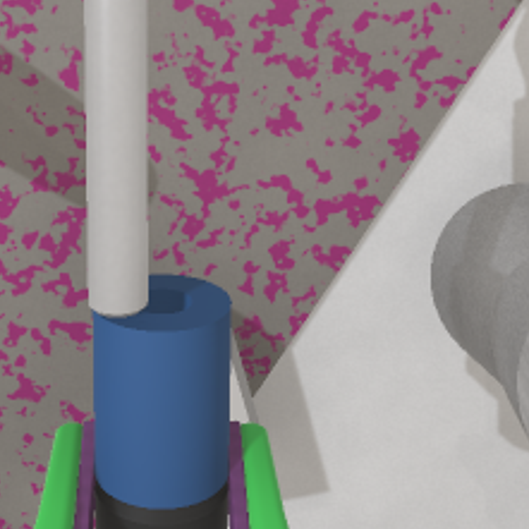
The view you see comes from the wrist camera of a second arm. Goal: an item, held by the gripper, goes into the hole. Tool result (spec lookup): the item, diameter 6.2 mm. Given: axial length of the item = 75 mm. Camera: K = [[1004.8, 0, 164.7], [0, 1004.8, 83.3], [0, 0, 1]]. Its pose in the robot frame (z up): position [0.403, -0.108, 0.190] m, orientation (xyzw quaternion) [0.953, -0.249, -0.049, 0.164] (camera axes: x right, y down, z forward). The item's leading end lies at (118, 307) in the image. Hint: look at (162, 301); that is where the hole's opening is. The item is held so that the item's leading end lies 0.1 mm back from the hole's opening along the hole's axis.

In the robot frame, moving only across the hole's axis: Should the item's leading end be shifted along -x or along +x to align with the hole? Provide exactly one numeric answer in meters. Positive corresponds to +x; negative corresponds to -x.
+0.0039

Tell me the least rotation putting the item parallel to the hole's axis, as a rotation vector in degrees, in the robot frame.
[0, 0, 0]

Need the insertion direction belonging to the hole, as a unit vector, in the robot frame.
[-0.49, -0.86, 0.14]

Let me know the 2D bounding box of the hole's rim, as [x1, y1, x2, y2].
[131, 288, 192, 313]

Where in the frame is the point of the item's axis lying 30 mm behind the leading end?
(115, 23)

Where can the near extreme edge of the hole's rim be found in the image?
(162, 314)

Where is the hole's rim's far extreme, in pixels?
(161, 288)

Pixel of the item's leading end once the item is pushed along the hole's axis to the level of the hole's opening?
(118, 308)
